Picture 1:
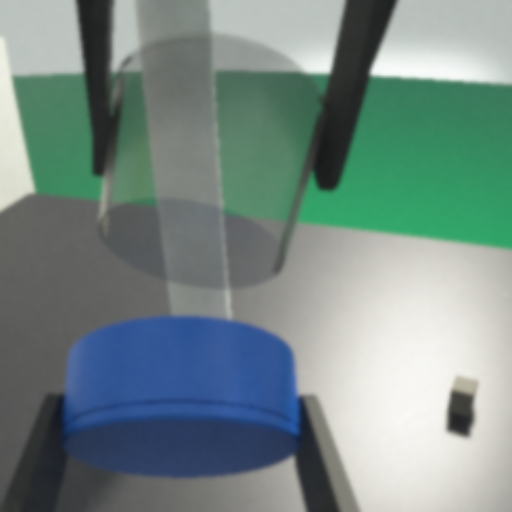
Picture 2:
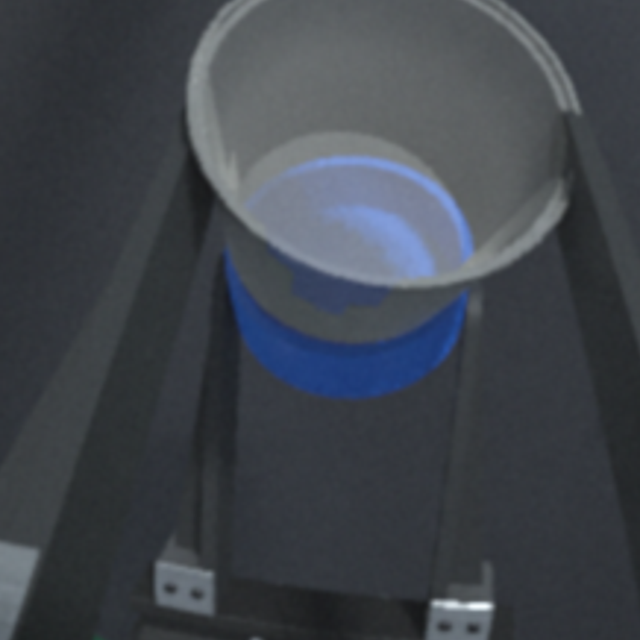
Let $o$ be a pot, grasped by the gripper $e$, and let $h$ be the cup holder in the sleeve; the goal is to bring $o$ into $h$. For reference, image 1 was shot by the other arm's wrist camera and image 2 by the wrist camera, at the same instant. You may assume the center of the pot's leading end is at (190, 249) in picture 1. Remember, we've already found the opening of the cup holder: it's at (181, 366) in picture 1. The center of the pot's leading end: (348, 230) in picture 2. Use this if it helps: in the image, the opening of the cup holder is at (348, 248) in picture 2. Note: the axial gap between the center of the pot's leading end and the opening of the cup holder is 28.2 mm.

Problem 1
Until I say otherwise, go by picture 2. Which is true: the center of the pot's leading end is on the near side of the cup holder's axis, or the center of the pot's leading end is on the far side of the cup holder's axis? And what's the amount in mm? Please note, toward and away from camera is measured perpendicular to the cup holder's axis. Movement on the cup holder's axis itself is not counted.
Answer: 14.6 mm to the near side
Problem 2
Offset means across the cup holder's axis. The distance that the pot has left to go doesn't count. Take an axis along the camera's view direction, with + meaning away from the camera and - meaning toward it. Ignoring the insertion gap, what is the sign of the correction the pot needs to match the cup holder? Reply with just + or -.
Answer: +
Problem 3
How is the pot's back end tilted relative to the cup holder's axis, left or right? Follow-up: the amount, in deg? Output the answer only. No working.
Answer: 9 deg right
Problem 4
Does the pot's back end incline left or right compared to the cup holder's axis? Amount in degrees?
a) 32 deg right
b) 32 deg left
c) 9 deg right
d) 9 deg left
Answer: c
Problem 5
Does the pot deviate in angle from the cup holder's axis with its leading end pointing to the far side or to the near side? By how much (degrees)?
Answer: 8 deg to the far side
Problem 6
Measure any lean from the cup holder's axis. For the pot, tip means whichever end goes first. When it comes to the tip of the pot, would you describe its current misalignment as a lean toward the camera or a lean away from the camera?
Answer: Away
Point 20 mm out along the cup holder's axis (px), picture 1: (182, 301)
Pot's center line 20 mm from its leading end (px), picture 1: (203, 187)
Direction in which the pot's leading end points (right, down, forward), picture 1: [-0.20, 0.88, -0.44]
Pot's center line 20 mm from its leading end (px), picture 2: (364, 183)
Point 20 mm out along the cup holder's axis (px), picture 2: (347, 200)
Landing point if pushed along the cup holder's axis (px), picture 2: (350, 298)
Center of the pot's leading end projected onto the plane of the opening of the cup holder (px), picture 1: (190, 344)
